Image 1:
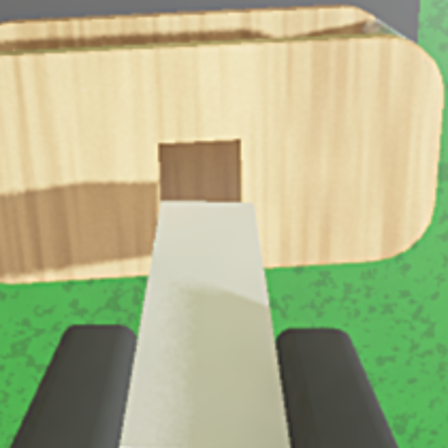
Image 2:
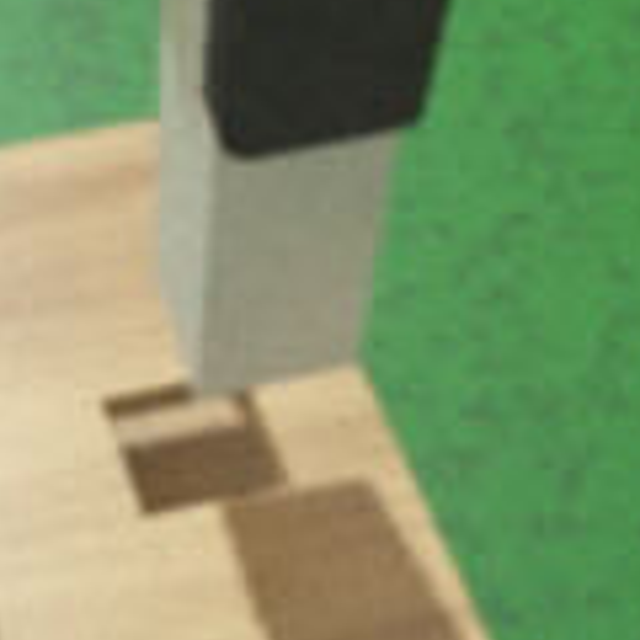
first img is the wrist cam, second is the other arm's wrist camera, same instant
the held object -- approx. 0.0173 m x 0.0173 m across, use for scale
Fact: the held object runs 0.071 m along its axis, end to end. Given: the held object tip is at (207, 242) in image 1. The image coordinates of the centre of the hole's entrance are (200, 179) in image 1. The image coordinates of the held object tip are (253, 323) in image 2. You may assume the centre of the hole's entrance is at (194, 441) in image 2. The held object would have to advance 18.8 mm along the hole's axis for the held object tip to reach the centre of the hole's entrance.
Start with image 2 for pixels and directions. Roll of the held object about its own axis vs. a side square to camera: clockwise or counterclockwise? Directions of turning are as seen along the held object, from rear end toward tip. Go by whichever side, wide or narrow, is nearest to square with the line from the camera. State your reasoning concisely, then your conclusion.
Across its tip, its midline runs from (183, 338) to (322, 309)
Square to the camera, that would run from (181, 317) to (324, 330)
So it's rolled about 21° counterclockwise
Final answer: Counterclockwise
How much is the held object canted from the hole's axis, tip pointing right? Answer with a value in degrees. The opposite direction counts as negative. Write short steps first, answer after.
Tip at (253, 323)
20 mm back along its center line: (266, 201)
If it were straight, that would be at (271, 187)
The difference has a component of 3.9 px left
At about 10.26 px/mm, that's 3.9 / 10.26 = 0.4 mm
Its rear end leans asin(0.4 / 20) = 1° that way, so its tip points right
Final answer: 1
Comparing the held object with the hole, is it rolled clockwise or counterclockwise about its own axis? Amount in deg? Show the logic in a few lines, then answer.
Across its tip, its midline runs from (183, 338) to (322, 309)
Matched to the hole, that would run from (184, 340) to (321, 306)
So it's rolled about 2° clockwise
Final answer: Clockwise, 2°
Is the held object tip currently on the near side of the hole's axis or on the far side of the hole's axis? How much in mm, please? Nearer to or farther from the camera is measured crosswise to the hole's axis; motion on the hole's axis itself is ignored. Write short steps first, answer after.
Image 2: tip at (253, 323), hole at (194, 441)
Image 1: tip at (207, 242), hole at (200, 179)
Let g be the gap along the axis, d the offset away from image 2's camera, and s the offset to the right in image 2
s ≈ 4.8 mm
In image 2 it looks 13.0 mm out along the axis: 0.62 g + 0.78 d - 0.01 s = 13.0
In image 1 it looks -1.0 mm across the axis (right is positive): 0.85 d - 0.52 s = -1.0
Solving: g = 18.8 mm, d = 1.8 mm
Final answer: Far side, 1.8 mm
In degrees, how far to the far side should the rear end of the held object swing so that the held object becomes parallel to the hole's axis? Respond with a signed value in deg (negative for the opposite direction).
6
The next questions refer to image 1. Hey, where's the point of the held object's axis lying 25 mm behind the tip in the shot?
(206, 306)
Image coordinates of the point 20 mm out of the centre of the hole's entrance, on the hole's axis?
(208, 220)
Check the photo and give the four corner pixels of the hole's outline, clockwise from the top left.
(157, 143), (241, 138), (242, 214), (161, 219)
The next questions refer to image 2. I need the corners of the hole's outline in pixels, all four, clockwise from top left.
(98, 399), (243, 368), (292, 484), (143, 518)
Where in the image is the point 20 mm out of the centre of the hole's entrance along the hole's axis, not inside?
(207, 323)
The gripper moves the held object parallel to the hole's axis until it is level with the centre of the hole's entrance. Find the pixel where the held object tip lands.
(238, 433)
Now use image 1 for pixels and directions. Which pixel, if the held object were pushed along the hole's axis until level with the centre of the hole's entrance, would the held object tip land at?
(200, 202)
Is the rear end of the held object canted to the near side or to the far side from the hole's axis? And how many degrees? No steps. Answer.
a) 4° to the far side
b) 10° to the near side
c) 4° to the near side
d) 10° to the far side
c
